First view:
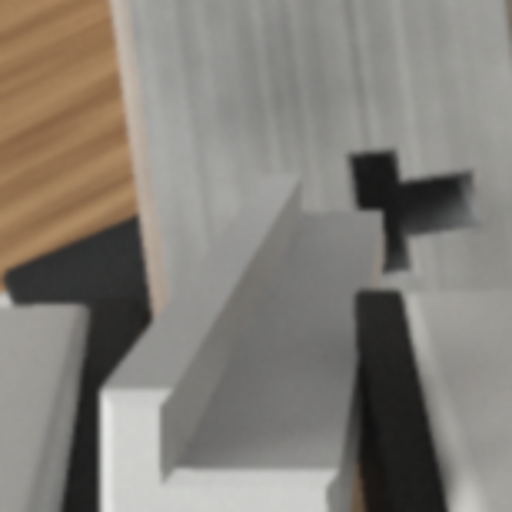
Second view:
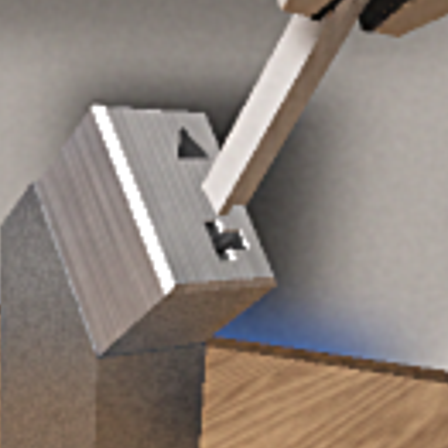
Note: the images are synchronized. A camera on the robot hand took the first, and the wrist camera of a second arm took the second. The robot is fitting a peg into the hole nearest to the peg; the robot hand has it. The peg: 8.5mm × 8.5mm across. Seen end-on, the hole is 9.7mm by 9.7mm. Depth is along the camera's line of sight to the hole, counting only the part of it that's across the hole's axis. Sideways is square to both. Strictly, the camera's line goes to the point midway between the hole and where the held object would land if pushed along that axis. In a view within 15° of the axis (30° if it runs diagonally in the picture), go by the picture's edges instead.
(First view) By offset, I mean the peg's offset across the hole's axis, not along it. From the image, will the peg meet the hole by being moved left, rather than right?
No

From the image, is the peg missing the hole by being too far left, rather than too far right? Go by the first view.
Yes

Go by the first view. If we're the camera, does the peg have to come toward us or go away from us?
away from us

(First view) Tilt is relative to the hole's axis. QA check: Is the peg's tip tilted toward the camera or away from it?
The tip is tilted 13° away from the camera.

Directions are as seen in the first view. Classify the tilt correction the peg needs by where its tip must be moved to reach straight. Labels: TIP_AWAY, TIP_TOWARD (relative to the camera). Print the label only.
TIP_TOWARD

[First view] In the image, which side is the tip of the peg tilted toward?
Right

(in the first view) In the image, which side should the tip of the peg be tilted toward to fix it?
Left

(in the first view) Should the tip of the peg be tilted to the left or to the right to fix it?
The tip should be tilted to the left.

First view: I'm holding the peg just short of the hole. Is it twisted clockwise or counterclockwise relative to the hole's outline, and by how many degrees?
Clockwise, 6 degrees.
